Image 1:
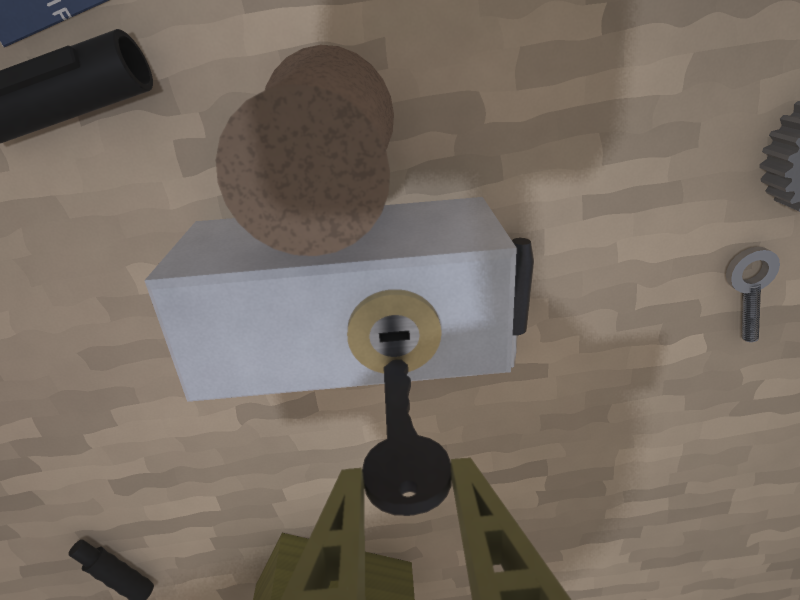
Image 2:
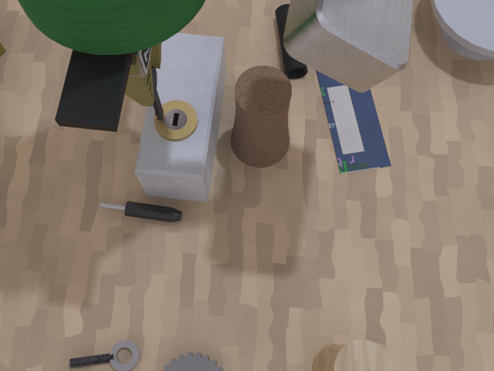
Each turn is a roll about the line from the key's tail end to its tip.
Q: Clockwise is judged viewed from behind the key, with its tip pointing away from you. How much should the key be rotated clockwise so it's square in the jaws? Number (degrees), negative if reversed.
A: 0

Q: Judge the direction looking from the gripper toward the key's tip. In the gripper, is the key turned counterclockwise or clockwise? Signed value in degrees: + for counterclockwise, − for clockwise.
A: 0
